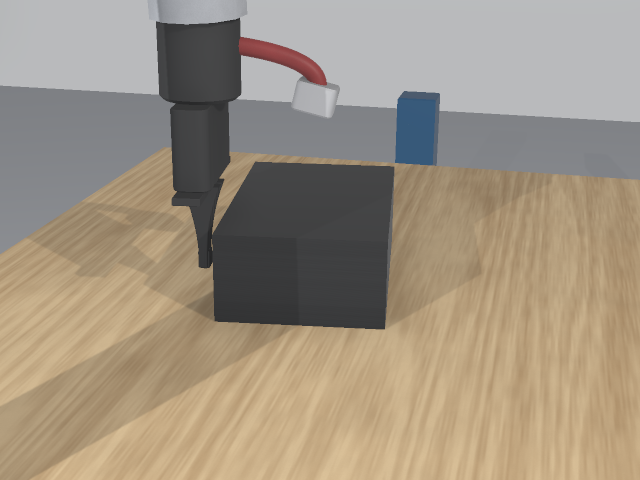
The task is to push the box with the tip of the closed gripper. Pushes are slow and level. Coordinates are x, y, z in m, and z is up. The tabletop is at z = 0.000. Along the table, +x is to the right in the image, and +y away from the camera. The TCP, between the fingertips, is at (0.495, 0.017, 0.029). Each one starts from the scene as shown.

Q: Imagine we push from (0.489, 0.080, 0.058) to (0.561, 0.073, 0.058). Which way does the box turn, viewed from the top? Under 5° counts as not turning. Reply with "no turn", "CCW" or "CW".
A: no turn

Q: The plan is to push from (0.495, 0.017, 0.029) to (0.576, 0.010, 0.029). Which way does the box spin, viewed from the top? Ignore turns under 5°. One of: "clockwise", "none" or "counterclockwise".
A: counterclockwise

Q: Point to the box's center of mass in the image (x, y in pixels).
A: (313, 236)
